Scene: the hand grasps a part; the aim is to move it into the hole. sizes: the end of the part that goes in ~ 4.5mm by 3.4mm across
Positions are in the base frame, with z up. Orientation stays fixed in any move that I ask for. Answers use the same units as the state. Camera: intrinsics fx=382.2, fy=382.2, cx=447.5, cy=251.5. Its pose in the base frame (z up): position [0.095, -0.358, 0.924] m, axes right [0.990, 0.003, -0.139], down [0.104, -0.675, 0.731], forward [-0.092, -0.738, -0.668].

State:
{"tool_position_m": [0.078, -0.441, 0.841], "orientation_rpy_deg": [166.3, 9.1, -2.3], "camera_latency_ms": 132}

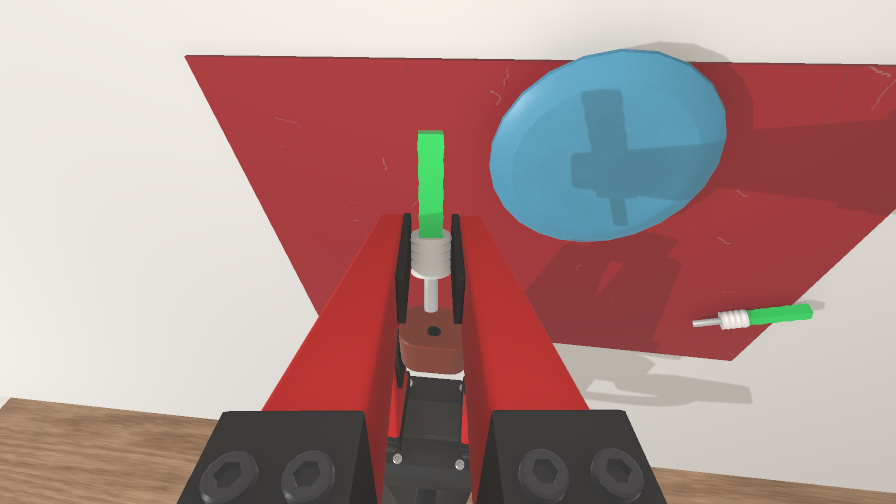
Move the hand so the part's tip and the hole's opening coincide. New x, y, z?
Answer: [0.079, -0.456, 0.840]
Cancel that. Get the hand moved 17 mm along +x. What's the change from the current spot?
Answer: [0.017, 0.000, 0.000]
